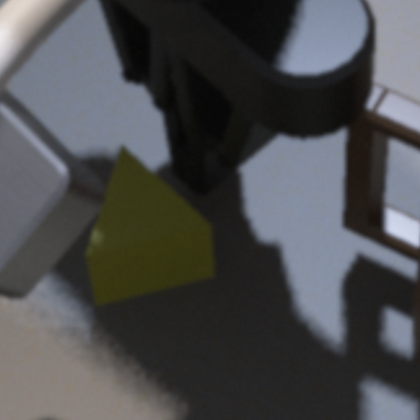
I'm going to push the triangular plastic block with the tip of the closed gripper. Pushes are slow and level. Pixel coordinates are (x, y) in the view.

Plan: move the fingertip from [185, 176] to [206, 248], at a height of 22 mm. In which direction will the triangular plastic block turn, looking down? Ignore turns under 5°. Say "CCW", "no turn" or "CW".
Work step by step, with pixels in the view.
In the view, it goes mostly down.
The center of mass is at [143, 233]. Projected to the push's height, it's at [142, 226].
The push's line passes right of the center of mass.
Pushing down, right of the center of mass, turns it clockwise.
Answer: CW
